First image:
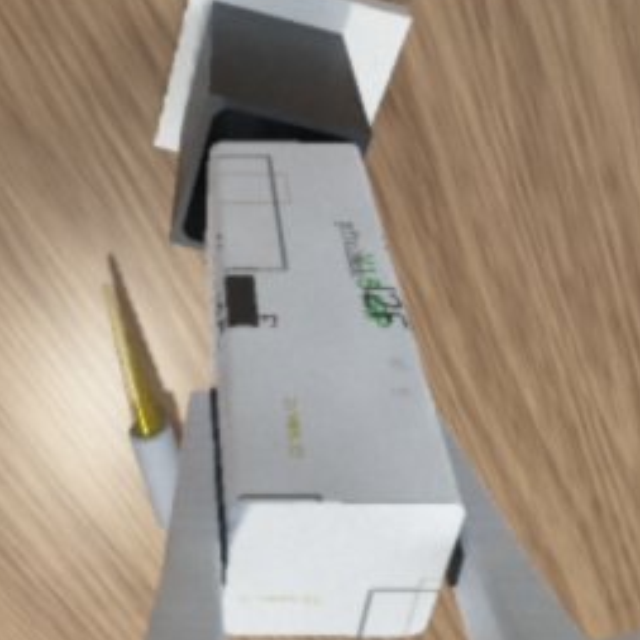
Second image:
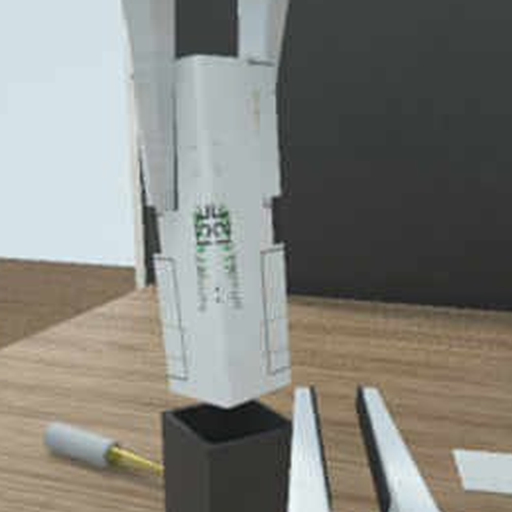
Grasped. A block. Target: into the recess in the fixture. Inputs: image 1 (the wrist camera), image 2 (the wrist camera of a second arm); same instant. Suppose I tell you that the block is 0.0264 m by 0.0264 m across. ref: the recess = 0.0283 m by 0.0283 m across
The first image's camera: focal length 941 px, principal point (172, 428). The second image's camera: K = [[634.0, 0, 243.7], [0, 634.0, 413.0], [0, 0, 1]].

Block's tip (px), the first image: (279, 209)
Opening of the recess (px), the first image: (266, 191)
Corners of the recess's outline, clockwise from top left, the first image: (215, 104), (361, 141), (312, 269), (179, 237)
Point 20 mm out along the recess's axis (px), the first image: (270, 240)
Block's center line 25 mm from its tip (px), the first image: (291, 289)
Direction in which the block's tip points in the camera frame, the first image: [0.00, -0.70, 0.72]
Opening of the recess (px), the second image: (229, 418)
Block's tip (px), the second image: (230, 386)
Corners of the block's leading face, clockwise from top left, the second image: (167, 390), (232, 367), (293, 381), (228, 408)
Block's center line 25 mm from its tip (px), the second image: (222, 301)
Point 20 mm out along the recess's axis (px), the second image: (230, 356)
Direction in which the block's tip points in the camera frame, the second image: [0.08, 0.93, 0.36]
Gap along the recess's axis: 11.7 mm
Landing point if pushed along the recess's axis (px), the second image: (230, 422)
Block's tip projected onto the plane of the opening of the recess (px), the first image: (276, 181)
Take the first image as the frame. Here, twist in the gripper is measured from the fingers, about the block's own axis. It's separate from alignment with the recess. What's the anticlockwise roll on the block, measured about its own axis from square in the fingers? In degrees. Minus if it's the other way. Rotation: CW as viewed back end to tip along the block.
0.0
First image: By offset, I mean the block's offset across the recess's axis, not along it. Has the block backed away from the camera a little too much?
No
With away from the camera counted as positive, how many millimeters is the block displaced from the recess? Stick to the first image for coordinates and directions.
-1.8 mm
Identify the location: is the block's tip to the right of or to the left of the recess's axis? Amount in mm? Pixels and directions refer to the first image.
2.1 mm right
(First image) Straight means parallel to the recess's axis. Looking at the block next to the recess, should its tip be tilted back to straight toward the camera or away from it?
Its tip should be tilted back away from the camera.
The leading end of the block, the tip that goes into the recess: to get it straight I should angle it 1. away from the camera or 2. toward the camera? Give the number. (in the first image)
1
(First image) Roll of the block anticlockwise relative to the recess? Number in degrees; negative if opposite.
13.0
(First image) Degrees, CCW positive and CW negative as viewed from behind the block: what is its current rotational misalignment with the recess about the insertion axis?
13.0°
